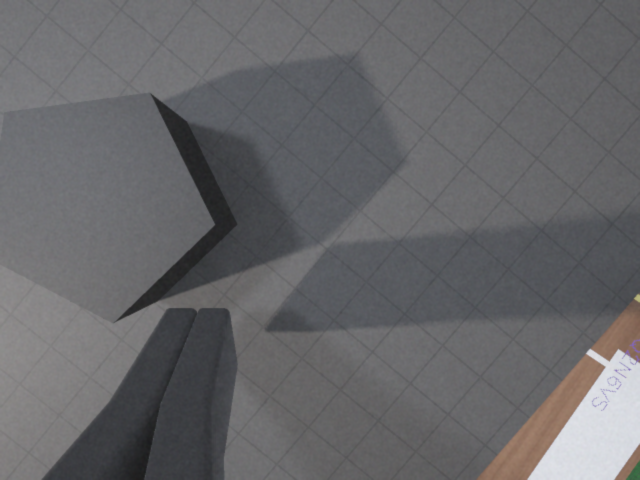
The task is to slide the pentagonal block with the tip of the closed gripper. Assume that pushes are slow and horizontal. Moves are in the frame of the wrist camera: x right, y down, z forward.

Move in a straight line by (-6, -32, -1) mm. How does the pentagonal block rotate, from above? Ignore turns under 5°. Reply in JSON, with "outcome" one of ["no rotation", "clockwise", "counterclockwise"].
{"outcome": "counterclockwise"}

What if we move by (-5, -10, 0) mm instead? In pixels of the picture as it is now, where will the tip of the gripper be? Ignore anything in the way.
(186, 306)
